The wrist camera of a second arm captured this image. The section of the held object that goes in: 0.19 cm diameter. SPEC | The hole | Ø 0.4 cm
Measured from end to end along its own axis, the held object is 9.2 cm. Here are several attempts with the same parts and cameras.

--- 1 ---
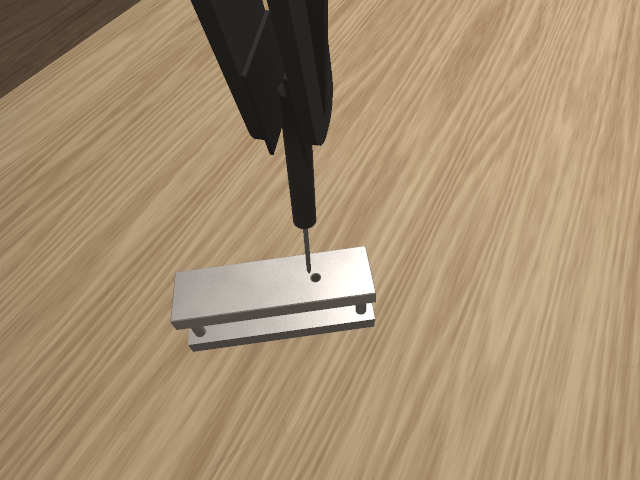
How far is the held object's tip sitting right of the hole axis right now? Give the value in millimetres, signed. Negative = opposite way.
-2.4

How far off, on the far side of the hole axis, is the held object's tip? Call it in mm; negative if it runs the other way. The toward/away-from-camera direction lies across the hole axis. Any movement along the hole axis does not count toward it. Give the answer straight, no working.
2.3

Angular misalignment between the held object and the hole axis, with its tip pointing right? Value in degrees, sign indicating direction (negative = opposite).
-3
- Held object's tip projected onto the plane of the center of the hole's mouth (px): (309, 273)

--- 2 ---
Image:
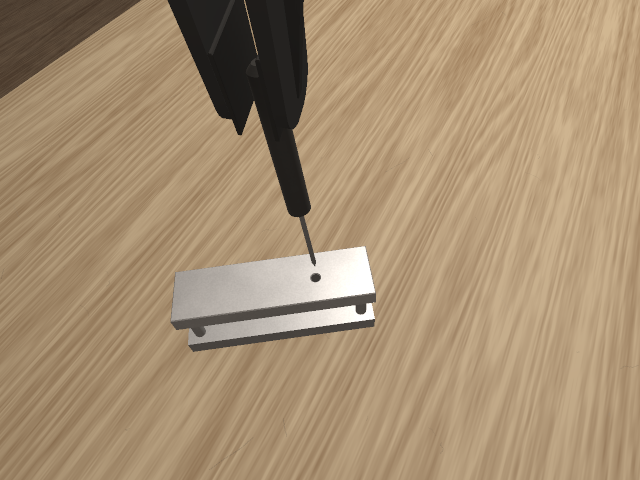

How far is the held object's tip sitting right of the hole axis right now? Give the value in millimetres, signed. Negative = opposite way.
0.5

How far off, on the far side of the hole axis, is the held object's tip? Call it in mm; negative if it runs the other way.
2.4

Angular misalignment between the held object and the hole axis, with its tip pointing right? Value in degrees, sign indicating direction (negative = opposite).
4
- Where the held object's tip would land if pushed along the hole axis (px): (316, 272)

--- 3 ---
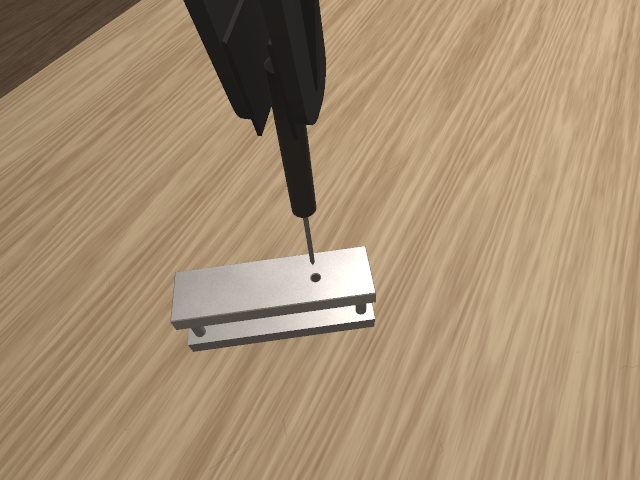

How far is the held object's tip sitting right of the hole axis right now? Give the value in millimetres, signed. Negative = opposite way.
-0.2

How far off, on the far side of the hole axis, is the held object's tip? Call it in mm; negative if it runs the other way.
-0.4

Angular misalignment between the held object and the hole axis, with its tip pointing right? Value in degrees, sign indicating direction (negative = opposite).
0
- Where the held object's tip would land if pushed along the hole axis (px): (315, 278)

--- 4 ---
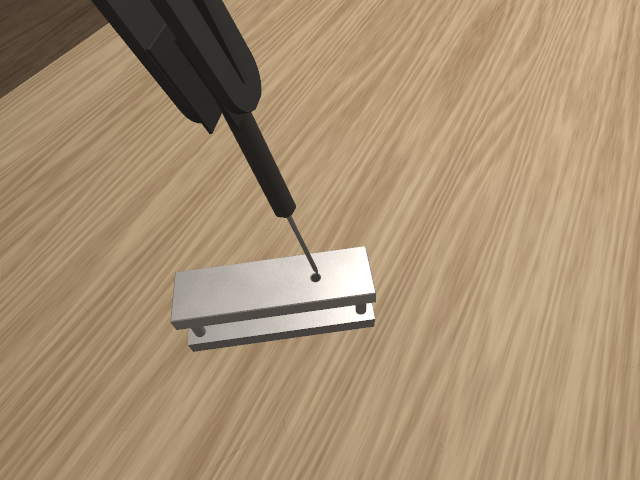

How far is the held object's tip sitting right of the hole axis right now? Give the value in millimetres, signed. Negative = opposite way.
1.2

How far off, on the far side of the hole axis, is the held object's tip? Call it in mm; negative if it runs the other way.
0.1

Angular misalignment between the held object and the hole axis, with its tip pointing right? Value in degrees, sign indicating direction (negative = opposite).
14
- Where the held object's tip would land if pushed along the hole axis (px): (318, 276)

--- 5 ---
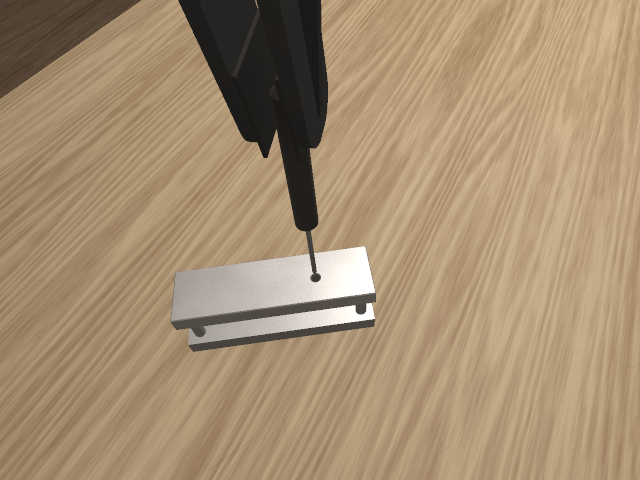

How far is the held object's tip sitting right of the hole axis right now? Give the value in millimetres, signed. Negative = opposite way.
0.0

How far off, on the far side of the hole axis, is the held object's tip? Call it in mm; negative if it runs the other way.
0.0

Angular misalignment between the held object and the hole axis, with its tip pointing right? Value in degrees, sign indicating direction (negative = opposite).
0
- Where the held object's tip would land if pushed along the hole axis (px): (315, 277)

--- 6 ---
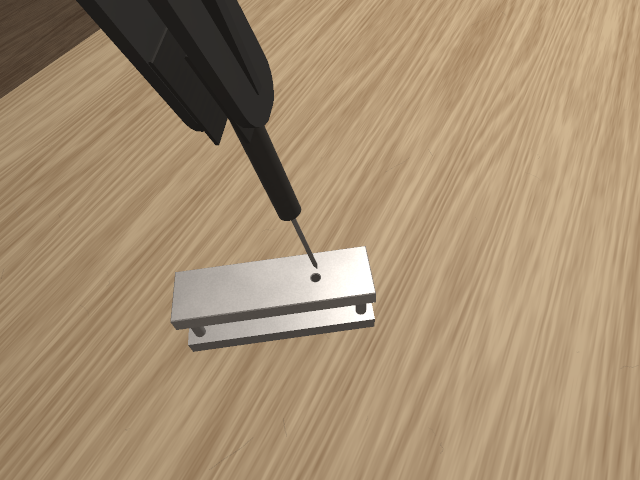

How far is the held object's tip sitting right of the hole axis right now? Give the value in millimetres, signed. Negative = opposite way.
1.2

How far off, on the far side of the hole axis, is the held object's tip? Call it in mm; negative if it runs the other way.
-0.2

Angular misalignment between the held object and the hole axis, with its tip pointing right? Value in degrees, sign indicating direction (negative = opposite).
11
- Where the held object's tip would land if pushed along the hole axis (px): (318, 277)

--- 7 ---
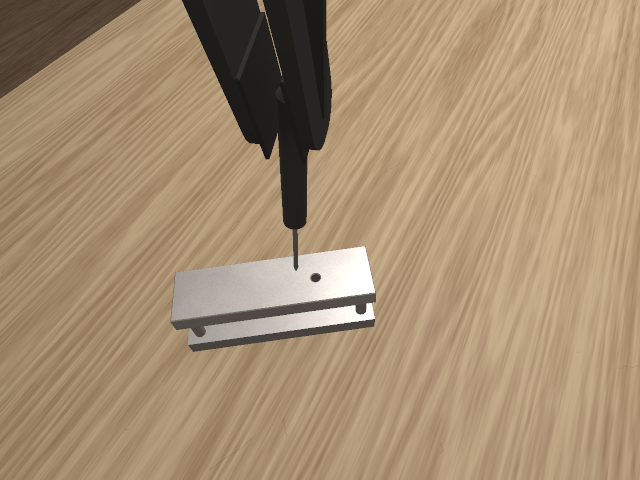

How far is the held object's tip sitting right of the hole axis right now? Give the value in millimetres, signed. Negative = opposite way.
-7.6

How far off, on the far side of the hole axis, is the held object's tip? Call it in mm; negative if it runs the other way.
4.3

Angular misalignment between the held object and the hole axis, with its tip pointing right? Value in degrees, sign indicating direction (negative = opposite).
-6
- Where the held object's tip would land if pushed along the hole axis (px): (296, 272)

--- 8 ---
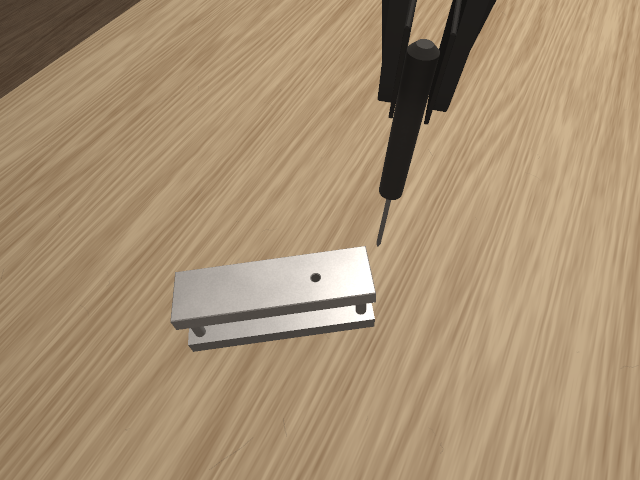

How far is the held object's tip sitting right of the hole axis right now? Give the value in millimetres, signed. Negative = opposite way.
27.0

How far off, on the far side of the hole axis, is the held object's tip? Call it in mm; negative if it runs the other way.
9.9

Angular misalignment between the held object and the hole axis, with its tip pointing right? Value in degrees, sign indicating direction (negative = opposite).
-6
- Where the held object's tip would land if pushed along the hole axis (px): (377, 255)
